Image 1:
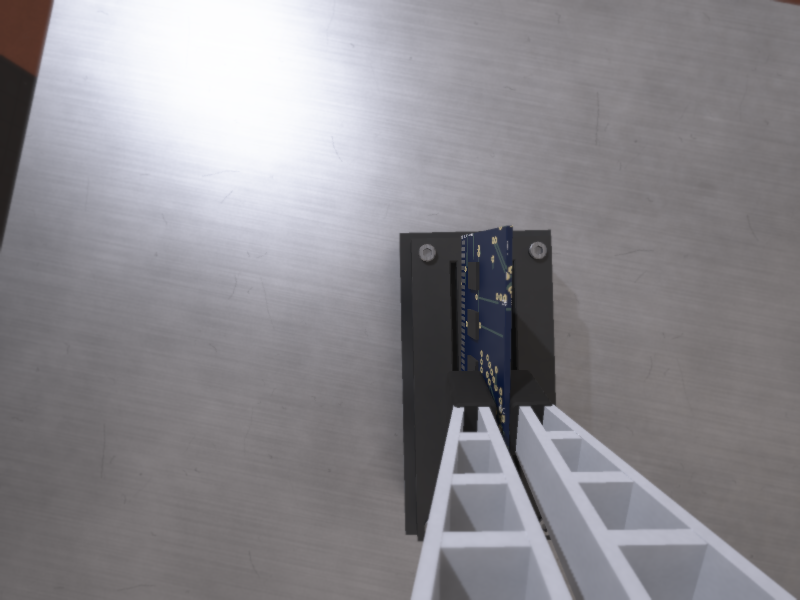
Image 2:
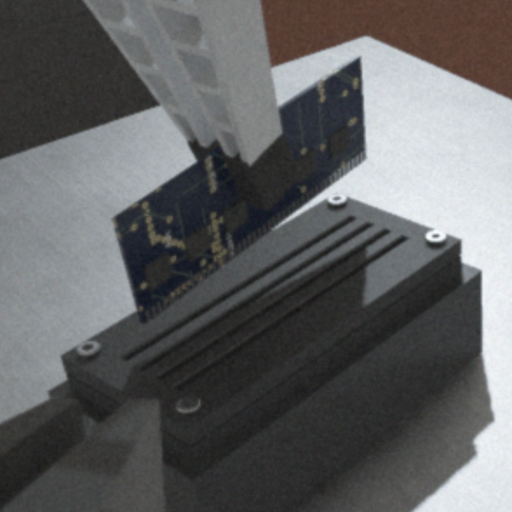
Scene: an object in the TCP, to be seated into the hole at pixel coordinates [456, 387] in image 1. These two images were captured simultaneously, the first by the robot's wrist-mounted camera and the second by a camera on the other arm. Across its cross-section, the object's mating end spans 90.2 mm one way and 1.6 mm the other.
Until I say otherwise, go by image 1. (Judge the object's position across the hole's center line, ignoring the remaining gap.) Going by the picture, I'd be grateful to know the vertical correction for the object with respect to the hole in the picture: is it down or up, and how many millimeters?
Down, 7.0 mm
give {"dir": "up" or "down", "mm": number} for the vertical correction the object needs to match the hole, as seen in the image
{"dir": "down", "mm": 7.0}
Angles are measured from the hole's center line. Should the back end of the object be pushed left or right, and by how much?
Left, 7.5°
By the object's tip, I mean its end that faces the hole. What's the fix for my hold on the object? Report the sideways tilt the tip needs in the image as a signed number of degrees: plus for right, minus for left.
7.5°
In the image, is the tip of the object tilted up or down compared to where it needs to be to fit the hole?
up
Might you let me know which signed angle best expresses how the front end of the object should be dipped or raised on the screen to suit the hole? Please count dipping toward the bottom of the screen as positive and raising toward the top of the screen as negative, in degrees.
+6.5°
